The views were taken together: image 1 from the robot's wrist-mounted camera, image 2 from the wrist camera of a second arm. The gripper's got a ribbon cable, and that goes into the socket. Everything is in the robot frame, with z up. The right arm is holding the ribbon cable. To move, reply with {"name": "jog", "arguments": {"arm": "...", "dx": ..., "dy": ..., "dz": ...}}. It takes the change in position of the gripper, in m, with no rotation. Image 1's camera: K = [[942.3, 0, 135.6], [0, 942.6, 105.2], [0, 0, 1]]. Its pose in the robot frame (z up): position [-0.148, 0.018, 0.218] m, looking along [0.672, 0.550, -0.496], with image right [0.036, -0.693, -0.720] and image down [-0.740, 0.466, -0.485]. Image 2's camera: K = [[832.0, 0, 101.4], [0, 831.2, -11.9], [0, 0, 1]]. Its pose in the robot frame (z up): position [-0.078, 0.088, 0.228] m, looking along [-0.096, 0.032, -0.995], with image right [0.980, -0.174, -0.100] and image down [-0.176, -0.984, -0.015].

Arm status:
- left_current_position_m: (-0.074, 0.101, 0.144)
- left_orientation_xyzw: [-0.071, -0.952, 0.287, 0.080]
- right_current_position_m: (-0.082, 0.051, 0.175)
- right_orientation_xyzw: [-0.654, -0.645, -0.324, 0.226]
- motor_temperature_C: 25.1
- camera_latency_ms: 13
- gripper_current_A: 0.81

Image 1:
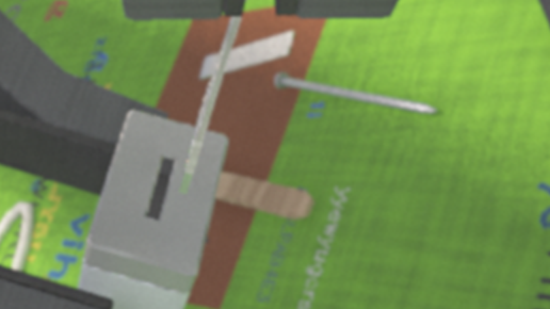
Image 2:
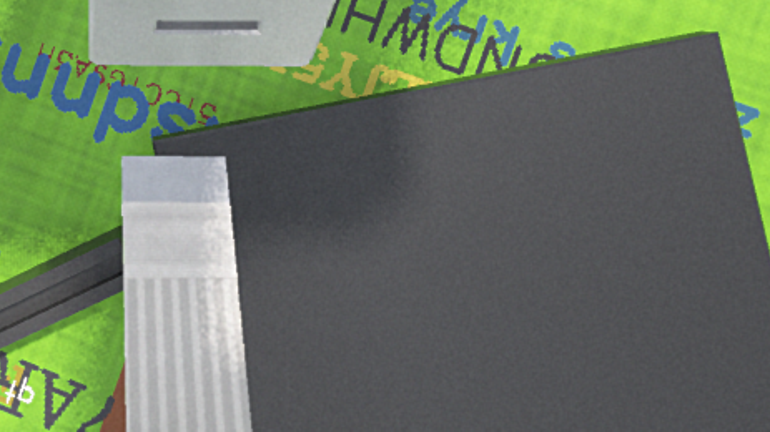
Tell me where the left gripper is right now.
(-0.074, 0.101, 0.144)

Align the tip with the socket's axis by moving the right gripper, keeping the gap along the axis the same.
{"name": "jog", "arguments": {"arm": "right", "dx": 0.004, "dy": 0.001, "dz": 0.001}}
